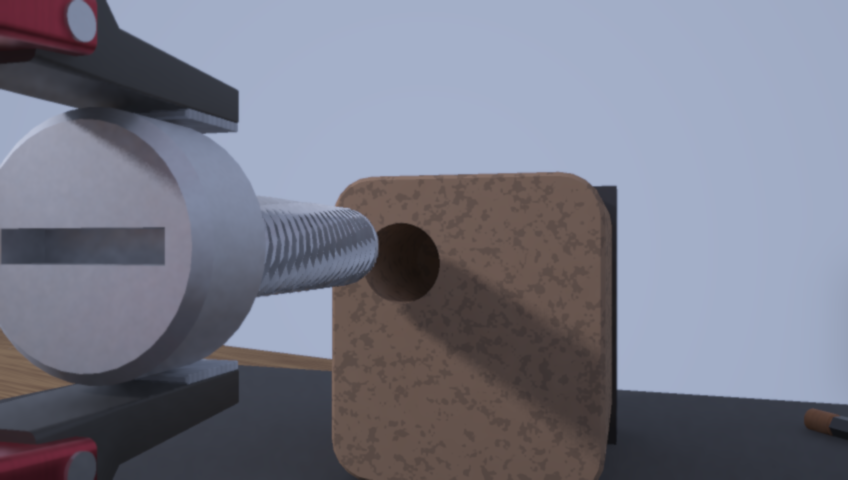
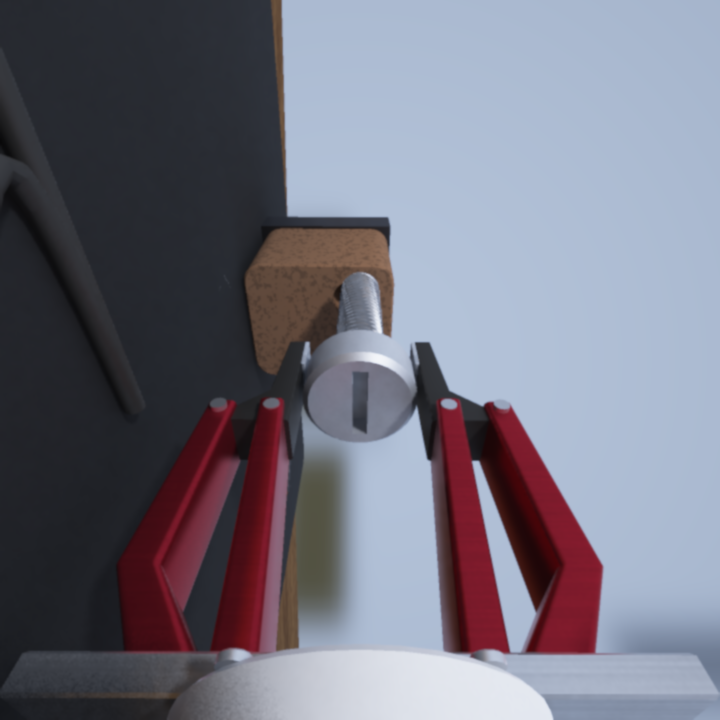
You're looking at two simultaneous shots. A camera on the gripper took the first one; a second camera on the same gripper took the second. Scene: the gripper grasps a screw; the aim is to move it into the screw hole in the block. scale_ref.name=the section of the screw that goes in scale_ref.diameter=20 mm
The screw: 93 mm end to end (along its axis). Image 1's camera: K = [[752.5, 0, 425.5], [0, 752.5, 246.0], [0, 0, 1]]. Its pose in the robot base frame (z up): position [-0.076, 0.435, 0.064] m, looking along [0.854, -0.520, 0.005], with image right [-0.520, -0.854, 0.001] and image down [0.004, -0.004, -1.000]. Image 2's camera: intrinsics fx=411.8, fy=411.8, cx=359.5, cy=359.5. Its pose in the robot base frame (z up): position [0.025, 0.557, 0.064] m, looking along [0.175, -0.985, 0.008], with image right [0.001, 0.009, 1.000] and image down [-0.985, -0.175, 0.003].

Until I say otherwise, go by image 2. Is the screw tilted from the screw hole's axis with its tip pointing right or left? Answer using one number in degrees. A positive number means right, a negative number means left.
0

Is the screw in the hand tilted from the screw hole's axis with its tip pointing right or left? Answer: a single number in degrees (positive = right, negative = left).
0

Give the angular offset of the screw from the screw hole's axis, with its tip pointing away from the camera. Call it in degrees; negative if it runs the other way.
1

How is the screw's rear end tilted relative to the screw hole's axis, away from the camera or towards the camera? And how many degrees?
1° towards

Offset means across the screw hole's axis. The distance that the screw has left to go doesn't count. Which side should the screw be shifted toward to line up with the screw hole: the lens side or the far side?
the far side

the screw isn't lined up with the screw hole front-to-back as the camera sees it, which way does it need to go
back, away from the camera
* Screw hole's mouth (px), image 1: [400, 263]
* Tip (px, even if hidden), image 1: [343, 246]
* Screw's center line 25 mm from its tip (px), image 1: [301, 246]
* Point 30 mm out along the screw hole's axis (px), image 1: [362, 265]
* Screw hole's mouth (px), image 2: [351, 299]
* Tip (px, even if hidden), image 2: [360, 289]
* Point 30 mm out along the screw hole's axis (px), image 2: [351, 325]
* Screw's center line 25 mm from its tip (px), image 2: [360, 311]
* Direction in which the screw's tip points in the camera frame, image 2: [0.00, -0.54, 0.84]
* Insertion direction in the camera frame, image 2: [-0.01, -0.55, 0.83]
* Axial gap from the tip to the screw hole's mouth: 12.6 mm
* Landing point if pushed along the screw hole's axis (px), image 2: [359, 280]
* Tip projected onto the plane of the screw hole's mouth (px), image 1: [360, 246]

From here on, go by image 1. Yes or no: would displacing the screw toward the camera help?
Yes
